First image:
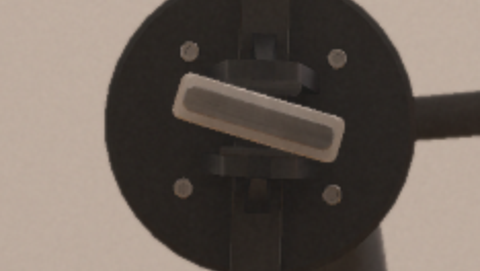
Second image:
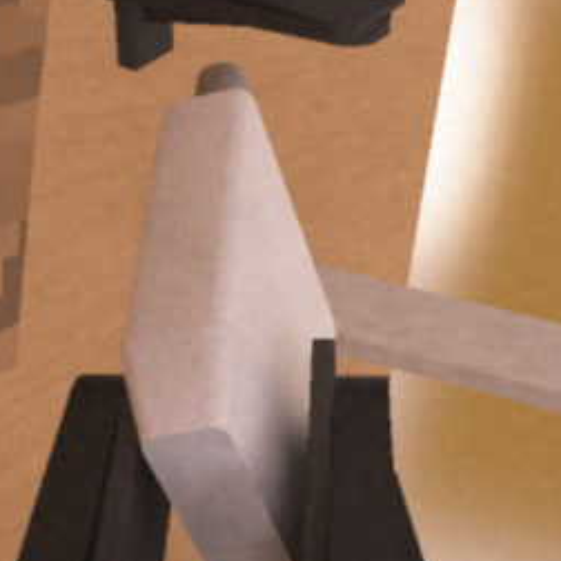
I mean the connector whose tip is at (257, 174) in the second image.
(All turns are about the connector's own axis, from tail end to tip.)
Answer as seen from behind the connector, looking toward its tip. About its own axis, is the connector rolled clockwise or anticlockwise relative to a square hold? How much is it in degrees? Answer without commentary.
Anticlockwise, 14°

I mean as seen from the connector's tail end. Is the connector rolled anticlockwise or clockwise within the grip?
Anticlockwise

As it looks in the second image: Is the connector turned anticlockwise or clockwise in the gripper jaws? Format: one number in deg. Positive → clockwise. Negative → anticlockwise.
-14

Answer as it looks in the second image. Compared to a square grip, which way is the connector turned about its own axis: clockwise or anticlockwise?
Anticlockwise
